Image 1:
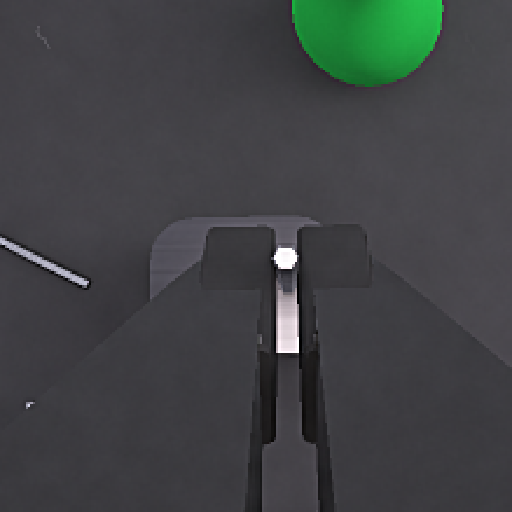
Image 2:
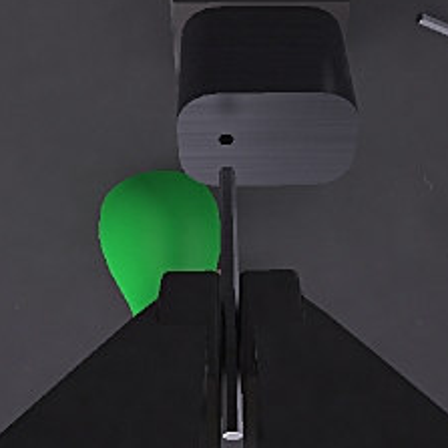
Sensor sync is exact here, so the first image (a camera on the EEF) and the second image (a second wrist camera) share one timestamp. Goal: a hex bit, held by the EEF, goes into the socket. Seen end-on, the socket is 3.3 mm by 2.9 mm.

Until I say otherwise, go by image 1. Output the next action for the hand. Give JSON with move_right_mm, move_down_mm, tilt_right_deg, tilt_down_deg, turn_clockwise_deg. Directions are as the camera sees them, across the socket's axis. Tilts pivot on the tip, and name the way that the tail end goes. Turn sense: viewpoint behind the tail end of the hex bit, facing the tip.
{"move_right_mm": 0.1, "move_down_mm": 0.0, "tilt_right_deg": 0, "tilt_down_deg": 0, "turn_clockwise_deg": 0}
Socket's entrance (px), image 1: x=288, y=288
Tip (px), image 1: x=288, y=285
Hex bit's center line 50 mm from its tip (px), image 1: x=285, y=259
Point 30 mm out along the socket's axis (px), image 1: x=288, y=277
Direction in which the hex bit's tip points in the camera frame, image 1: [0.02, 0.12, 0.99]
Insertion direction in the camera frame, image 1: [0.02, 0.13, 0.99]
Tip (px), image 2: x=227, y=170
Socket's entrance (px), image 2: x=226, y=139
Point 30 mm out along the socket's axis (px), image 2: x=228, y=264
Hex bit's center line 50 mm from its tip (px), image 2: x=232, y=419
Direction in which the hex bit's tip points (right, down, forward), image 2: [-0.01, -0.81, 0.58]
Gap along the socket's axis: 8 mm
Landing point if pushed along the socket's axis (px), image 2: x=226, y=139
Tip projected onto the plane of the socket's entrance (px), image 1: x=288, y=288
